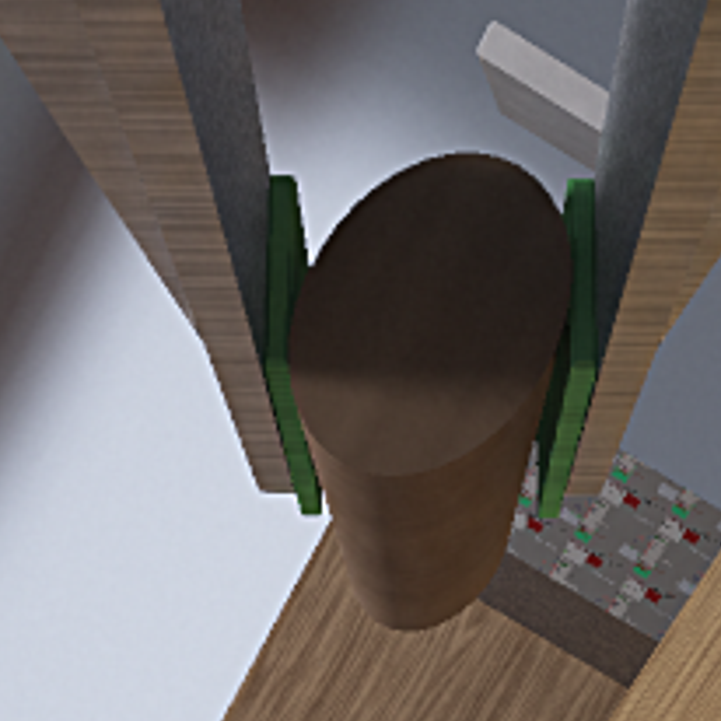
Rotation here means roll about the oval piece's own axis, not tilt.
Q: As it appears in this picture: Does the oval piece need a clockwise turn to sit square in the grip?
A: no
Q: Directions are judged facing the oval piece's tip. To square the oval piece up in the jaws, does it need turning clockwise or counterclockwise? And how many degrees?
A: clockwise, 29.5°
